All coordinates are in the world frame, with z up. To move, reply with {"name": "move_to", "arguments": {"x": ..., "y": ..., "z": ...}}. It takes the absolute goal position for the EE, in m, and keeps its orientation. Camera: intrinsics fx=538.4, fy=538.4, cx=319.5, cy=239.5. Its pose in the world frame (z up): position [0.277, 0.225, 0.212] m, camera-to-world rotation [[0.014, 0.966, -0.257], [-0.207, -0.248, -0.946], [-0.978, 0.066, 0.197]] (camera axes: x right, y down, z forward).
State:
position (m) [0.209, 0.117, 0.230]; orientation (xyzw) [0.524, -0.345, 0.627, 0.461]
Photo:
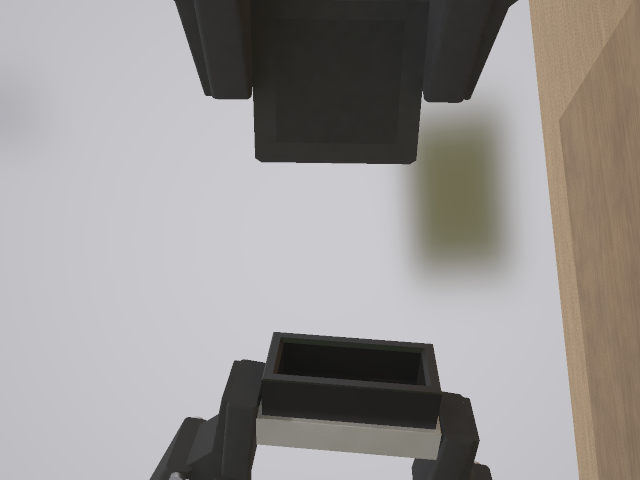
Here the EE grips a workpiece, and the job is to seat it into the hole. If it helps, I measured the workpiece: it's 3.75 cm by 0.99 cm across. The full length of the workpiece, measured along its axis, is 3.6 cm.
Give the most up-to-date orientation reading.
[0.524, -0.345, 0.627, 0.461]
